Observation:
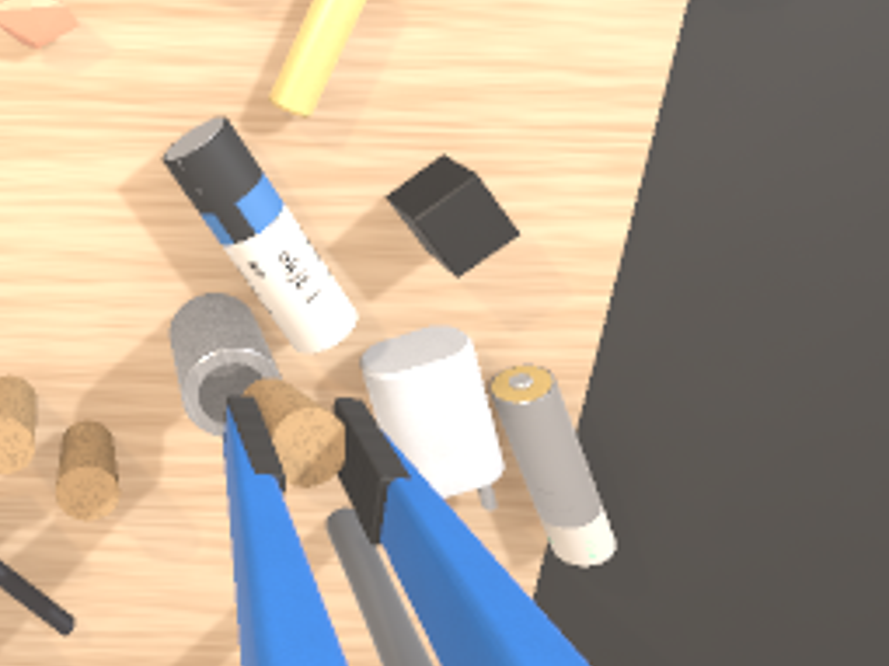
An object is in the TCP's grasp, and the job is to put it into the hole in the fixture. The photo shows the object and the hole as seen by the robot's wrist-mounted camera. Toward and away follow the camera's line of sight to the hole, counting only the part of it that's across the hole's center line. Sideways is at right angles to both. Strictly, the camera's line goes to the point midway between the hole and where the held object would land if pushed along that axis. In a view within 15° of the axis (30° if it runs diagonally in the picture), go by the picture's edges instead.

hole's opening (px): [233, 394]
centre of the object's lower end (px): [269, 408]
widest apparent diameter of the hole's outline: 70 px
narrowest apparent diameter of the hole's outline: 61 px
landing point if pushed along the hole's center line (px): [265, 398]
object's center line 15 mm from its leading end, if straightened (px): [282, 442]

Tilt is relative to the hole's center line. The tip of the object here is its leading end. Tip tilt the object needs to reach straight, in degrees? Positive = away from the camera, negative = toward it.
-8°

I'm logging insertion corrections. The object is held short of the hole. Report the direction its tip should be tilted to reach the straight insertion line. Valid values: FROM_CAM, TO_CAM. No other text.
TO_CAM

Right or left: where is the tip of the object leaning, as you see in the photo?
left

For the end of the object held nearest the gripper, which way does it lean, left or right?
right

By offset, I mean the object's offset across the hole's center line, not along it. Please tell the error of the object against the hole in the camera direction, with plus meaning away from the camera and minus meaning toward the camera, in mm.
+4 mm
